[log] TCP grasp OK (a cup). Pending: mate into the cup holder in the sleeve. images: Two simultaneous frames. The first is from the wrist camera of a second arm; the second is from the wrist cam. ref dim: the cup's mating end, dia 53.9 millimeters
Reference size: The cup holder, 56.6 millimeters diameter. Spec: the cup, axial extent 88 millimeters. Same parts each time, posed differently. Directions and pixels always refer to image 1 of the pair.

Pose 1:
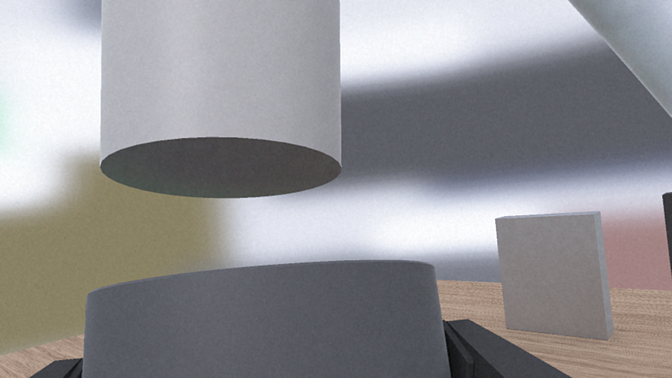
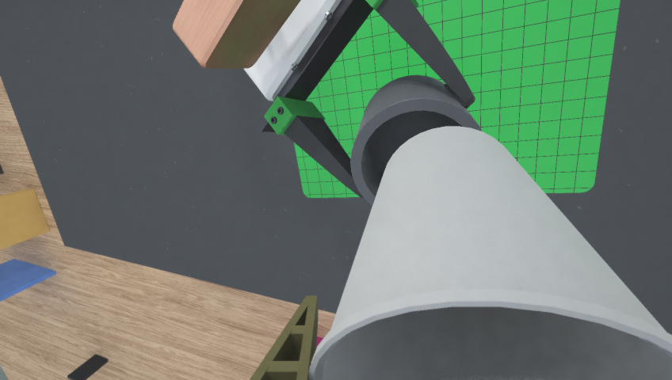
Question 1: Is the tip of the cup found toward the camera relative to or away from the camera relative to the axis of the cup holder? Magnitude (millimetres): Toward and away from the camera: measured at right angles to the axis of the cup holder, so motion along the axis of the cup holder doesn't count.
7 mm away

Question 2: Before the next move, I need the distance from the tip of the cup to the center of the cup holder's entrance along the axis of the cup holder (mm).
26

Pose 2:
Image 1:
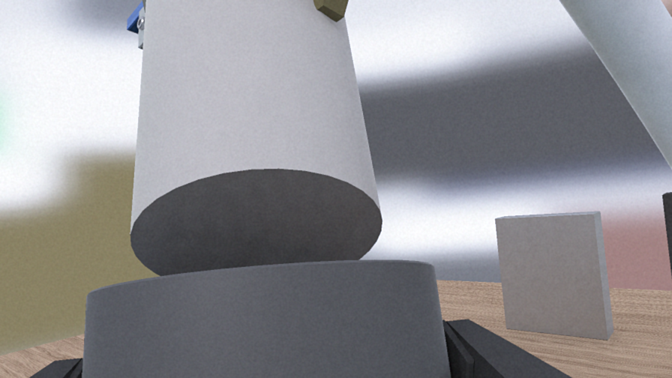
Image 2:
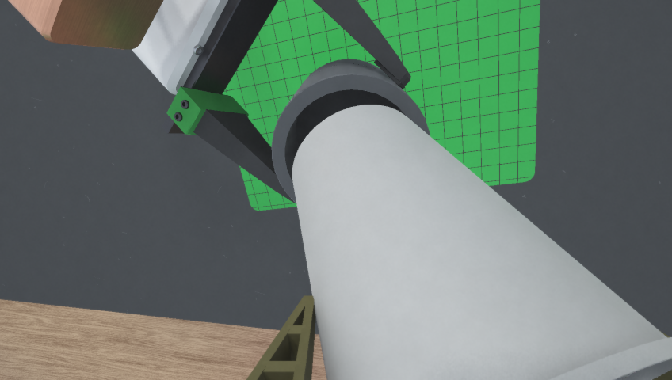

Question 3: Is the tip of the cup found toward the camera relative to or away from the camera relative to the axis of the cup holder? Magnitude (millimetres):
3 mm away

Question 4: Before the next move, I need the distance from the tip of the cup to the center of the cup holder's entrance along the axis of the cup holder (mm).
9

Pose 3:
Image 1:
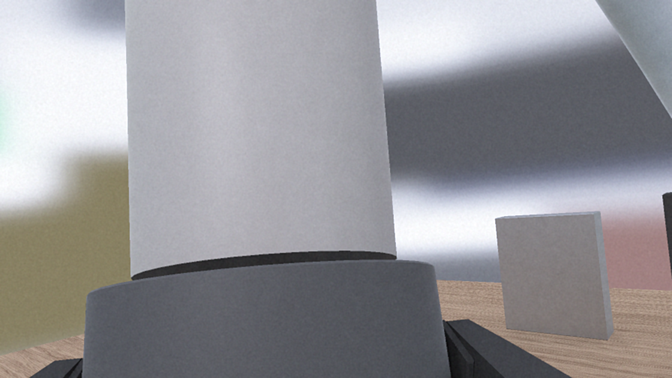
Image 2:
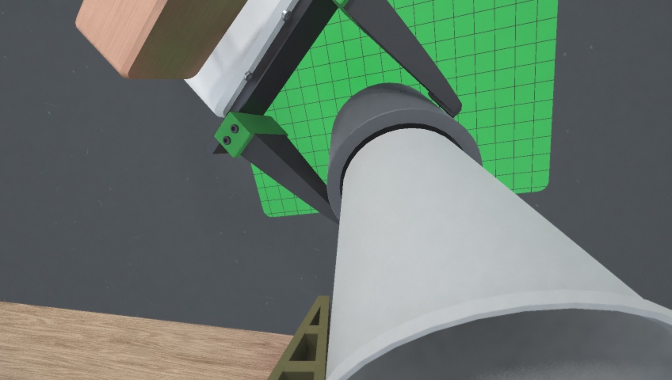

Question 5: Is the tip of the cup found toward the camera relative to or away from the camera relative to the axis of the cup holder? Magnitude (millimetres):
0 mm

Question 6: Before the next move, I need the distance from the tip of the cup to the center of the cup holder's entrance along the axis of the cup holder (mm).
2

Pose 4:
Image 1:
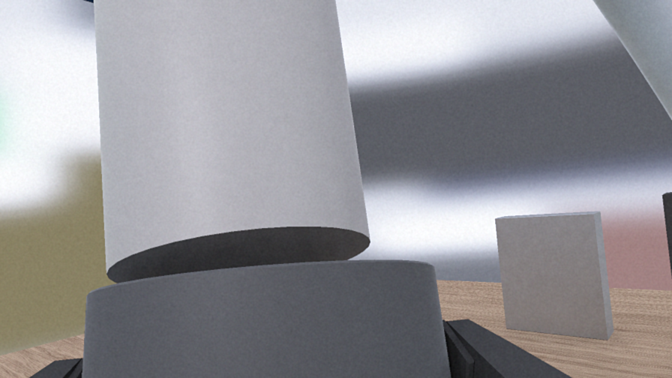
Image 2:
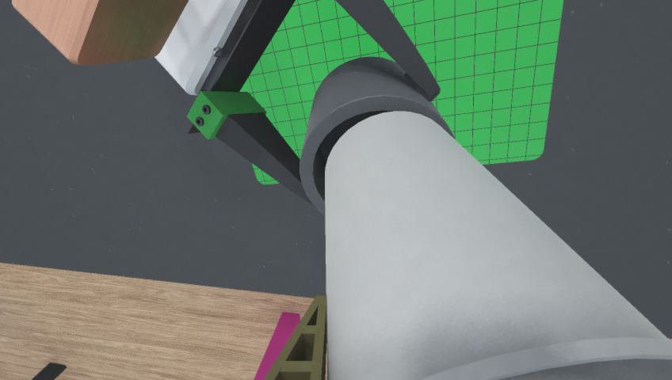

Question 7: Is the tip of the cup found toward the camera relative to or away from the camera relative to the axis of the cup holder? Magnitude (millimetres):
2 mm away

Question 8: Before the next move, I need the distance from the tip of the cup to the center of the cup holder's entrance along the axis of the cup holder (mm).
5

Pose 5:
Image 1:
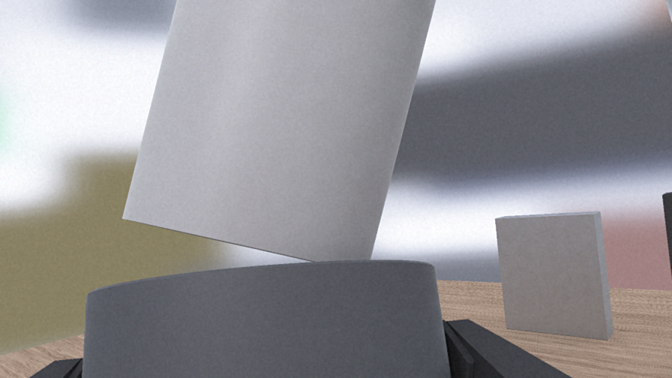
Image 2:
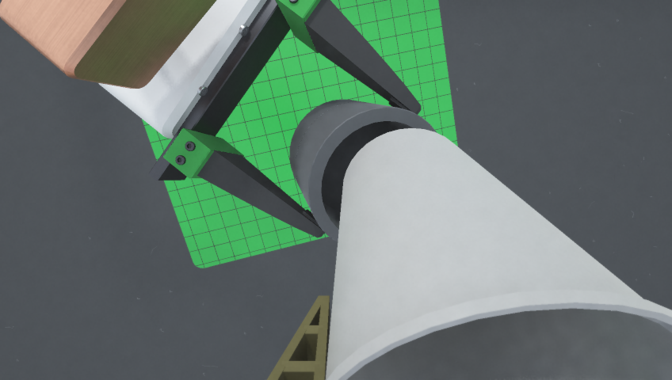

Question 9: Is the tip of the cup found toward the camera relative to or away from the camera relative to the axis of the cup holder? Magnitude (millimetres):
5 mm away

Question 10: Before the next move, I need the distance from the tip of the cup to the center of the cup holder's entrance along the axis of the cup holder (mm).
9
